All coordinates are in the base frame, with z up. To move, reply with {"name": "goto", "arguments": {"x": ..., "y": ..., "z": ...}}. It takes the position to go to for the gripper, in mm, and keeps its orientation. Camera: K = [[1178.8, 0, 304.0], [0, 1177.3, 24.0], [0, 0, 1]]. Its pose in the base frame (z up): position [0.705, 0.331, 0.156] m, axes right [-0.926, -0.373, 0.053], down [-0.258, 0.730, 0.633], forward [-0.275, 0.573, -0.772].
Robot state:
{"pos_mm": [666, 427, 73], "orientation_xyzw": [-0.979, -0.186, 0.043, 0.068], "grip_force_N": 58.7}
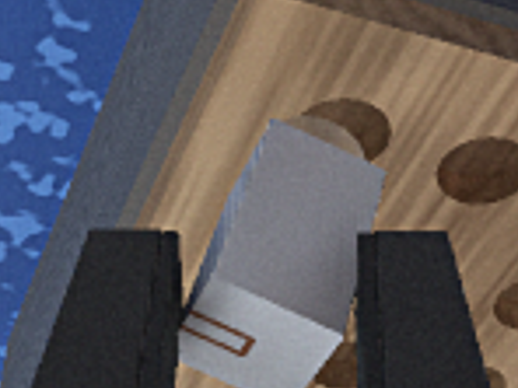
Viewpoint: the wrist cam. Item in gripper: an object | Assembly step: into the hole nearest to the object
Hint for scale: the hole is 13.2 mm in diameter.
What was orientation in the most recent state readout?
[-0.979, -0.186, 0.043, 0.068]
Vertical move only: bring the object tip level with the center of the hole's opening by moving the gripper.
{"name": "goto", "arguments": {"x": 666, "y": 427, "z": 66}}
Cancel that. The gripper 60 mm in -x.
{"name": "goto", "arguments": {"x": 606, "y": 427, "z": 73}}
